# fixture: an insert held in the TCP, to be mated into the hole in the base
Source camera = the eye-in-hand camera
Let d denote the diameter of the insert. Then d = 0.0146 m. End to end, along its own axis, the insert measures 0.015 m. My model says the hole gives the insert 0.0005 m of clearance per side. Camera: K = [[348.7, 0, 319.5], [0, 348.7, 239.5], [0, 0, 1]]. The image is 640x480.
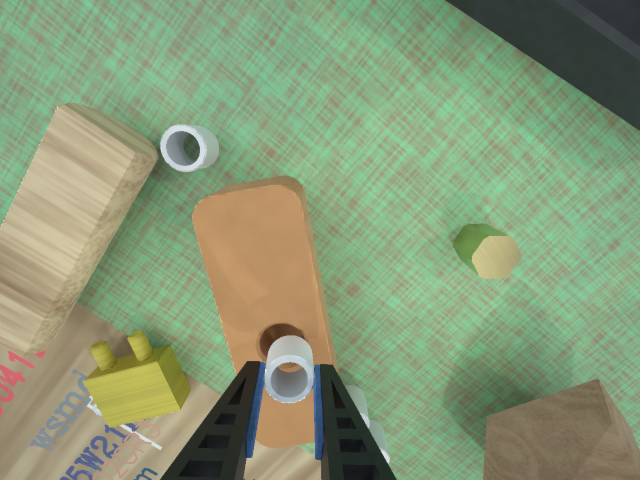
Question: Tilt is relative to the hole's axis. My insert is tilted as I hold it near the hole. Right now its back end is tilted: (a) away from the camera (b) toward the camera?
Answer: b
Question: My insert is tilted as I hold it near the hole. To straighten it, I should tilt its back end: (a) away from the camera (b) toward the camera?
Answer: a
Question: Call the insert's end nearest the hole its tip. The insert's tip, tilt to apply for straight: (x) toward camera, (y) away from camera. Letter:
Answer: x
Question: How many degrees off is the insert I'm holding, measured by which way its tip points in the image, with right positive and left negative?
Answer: -2.2°
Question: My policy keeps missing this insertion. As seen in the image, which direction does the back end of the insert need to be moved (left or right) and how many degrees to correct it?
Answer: Left, 2.2 degrees
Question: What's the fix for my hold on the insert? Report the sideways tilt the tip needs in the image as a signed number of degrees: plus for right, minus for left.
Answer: 2.2°
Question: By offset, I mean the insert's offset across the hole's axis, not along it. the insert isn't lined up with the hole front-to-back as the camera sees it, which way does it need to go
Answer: forward, toward the camera
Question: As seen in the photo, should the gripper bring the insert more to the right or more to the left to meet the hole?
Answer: It should bring it more to the left.
